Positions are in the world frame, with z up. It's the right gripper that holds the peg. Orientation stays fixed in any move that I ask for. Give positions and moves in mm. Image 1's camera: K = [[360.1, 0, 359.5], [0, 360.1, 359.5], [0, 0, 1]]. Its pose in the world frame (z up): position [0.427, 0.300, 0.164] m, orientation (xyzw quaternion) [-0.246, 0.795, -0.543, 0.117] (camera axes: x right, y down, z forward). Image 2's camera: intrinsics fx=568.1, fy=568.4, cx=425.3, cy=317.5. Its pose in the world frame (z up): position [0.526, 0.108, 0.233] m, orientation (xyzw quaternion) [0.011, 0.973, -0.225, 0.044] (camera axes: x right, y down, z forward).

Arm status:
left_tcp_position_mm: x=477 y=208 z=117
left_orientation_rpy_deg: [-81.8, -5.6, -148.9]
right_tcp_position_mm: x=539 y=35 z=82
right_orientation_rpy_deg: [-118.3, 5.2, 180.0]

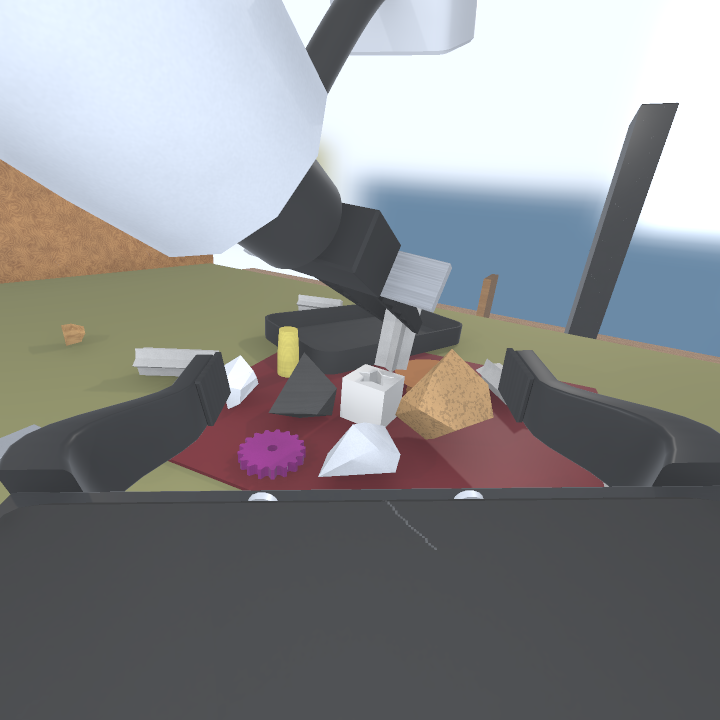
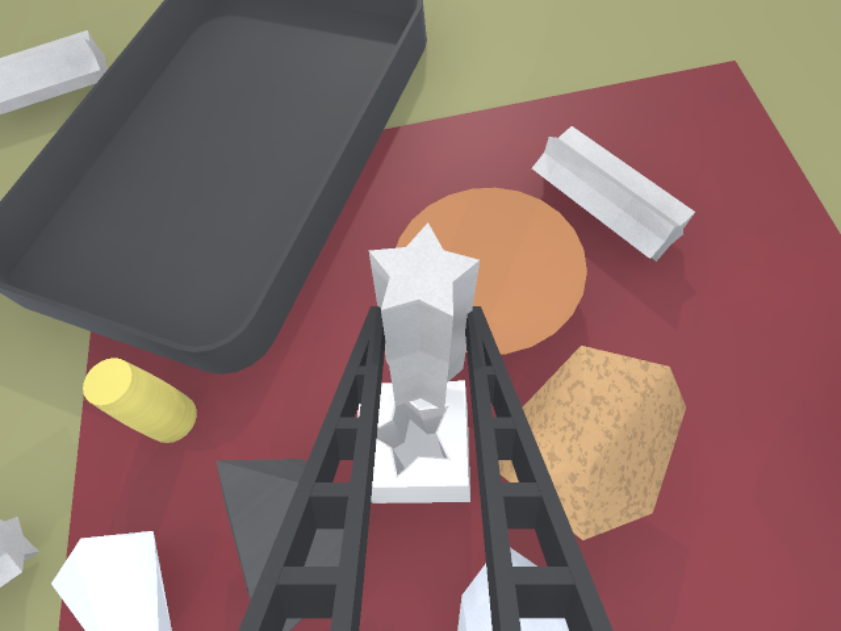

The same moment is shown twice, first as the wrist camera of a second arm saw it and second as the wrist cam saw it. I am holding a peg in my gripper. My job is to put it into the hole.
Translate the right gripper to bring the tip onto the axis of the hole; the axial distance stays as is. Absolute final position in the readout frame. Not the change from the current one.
x=544 y=53 z=82
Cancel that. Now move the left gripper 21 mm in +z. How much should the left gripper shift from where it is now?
x=0 y=0 z=21
